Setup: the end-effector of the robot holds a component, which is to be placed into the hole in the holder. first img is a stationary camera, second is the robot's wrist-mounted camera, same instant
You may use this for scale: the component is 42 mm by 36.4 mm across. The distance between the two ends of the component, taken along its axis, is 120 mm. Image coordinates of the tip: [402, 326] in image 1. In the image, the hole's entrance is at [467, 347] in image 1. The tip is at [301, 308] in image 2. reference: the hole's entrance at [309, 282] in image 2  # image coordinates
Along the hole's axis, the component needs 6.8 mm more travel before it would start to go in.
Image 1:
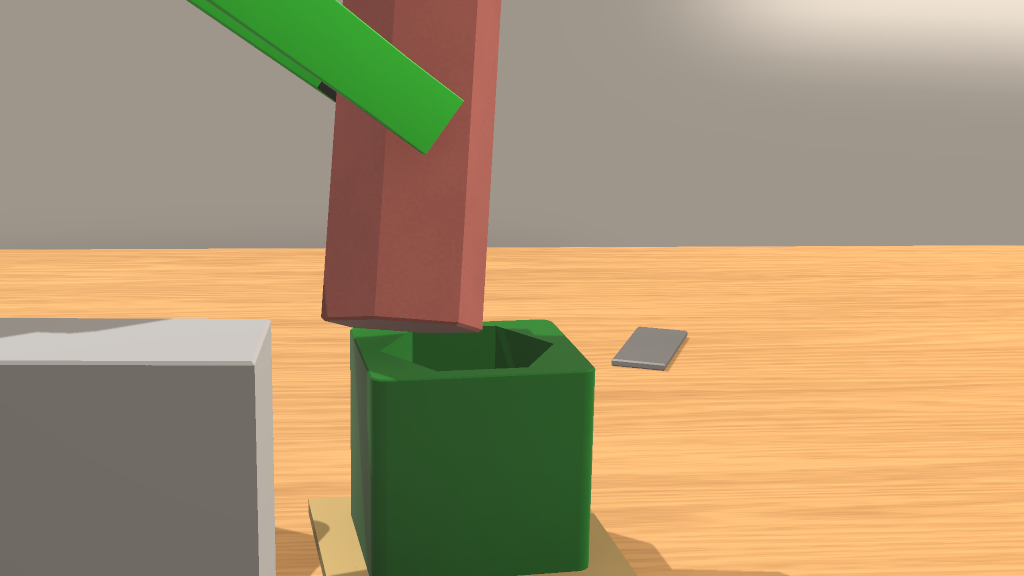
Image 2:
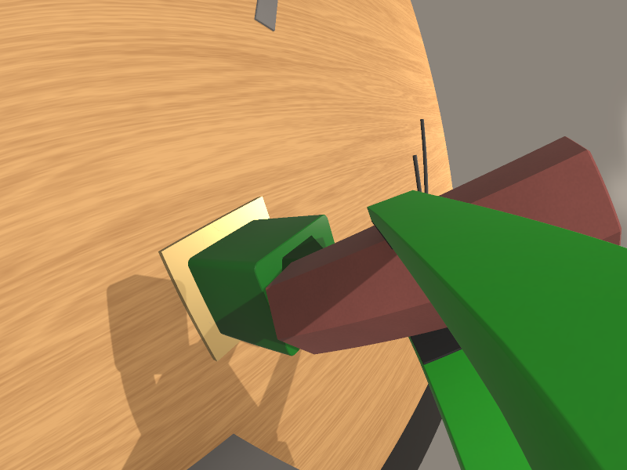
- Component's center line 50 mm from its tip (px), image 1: [414, 134]
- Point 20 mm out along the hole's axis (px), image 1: [468, 272]
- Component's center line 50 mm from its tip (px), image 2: [401, 276]
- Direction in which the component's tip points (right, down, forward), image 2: [-0.72, 0.35, 0.60]
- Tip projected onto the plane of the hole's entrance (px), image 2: [289, 306]
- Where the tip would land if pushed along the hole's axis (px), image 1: [402, 352]
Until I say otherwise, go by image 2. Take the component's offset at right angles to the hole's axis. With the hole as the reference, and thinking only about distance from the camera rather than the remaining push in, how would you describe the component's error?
Closer to the camera than the target
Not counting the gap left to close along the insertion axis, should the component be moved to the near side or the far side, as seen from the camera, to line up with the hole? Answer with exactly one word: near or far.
far
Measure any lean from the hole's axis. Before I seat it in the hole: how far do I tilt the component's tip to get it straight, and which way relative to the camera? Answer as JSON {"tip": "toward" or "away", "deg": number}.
{"tip": "toward", "deg": 7}
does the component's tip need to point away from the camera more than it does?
no
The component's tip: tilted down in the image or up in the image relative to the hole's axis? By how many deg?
Down, 19°
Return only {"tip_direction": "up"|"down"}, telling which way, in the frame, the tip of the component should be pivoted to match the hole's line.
{"tip_direction": "up"}
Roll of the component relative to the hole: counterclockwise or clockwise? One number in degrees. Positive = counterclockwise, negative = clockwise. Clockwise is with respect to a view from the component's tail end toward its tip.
+2
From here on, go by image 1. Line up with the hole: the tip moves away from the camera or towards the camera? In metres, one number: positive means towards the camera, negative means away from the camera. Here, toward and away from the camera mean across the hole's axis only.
-0.0049
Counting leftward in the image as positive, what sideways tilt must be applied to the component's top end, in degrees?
3°
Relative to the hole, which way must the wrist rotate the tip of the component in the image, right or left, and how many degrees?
Right, 3 degrees
